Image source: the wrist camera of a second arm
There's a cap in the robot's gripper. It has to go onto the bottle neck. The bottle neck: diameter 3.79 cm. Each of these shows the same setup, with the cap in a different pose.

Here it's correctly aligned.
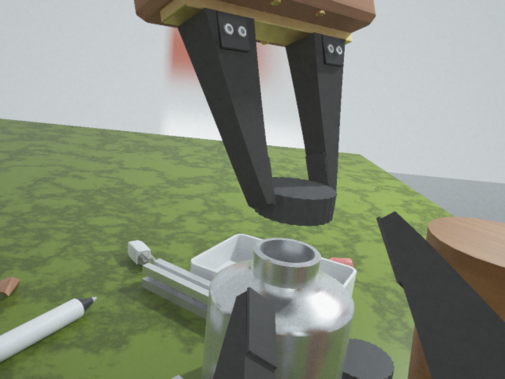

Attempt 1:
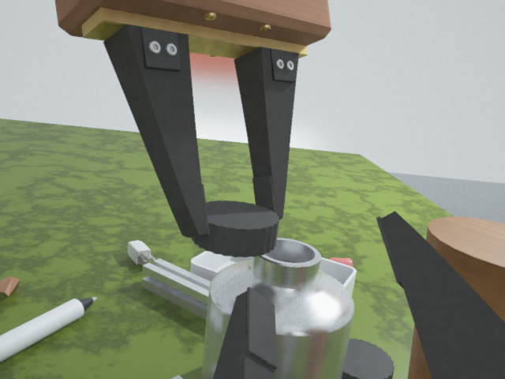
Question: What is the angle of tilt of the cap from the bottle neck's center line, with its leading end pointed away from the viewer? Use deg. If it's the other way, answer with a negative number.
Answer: 0
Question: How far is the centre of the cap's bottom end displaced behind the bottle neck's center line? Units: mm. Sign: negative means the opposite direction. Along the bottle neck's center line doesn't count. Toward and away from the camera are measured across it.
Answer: -19.2
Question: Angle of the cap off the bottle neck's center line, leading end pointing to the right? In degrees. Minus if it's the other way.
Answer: 0

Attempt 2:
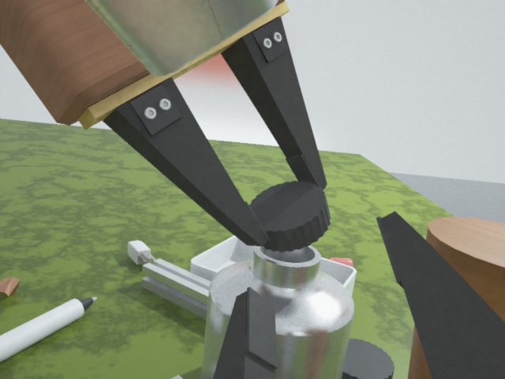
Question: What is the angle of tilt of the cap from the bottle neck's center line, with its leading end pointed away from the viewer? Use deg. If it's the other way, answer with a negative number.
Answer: 21
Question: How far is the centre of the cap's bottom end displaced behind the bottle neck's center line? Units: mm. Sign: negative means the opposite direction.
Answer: -0.1
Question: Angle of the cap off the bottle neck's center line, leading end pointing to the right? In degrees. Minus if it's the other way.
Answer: 19

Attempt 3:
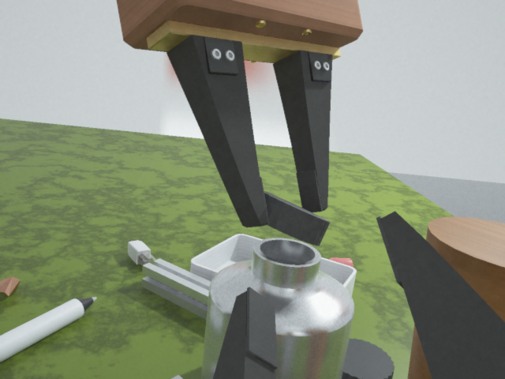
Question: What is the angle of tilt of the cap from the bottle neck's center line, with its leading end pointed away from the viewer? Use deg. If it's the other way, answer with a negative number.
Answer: -15
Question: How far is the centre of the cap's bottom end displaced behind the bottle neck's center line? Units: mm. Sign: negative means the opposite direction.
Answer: -2.0
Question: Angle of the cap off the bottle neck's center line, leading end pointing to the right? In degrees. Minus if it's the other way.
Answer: -17

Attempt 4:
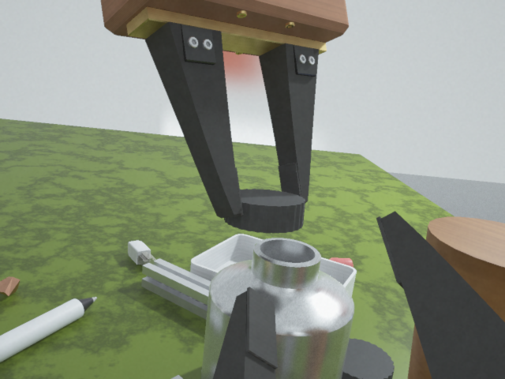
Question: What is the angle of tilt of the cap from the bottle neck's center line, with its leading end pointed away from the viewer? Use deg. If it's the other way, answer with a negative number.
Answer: -4
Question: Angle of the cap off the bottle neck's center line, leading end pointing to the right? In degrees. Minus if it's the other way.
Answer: 3

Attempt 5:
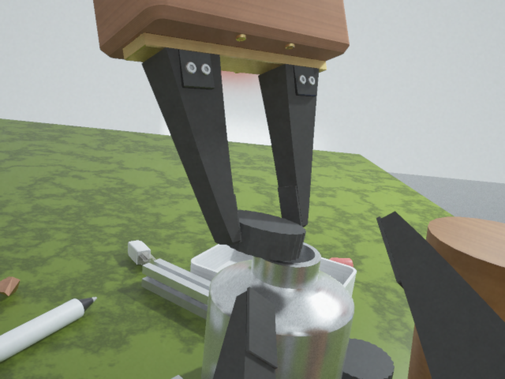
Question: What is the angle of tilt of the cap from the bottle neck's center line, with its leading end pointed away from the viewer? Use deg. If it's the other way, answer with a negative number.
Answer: -8
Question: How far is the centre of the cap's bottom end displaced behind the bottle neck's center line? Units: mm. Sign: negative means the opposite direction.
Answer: -9.5
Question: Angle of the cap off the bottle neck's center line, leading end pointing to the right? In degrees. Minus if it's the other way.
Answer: -6

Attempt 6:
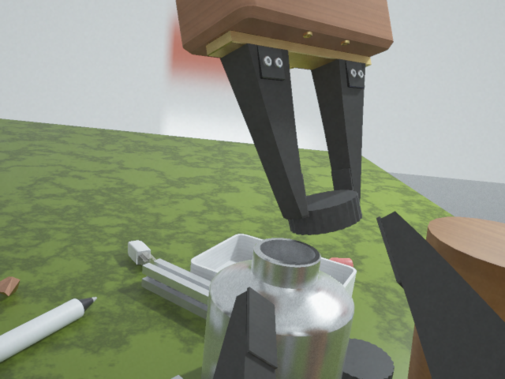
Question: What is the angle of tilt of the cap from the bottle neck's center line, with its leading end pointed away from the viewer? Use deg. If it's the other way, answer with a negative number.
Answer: -2
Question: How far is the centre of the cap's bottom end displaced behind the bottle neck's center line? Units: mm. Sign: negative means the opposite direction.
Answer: 23.8
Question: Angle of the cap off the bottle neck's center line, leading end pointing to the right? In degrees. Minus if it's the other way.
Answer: 20

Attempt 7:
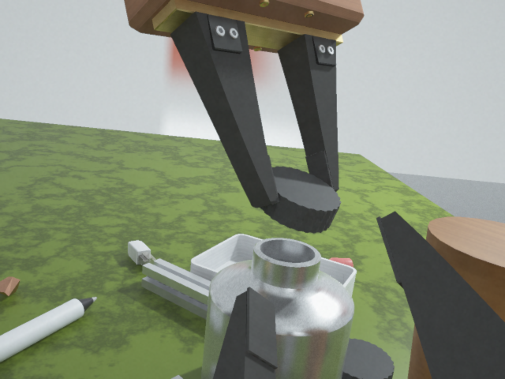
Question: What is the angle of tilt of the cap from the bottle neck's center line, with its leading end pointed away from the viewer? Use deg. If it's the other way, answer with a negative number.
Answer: 11
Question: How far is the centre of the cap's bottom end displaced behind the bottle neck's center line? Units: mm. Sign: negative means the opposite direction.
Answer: -0.1
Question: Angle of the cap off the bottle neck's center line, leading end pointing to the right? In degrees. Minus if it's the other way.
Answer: -14
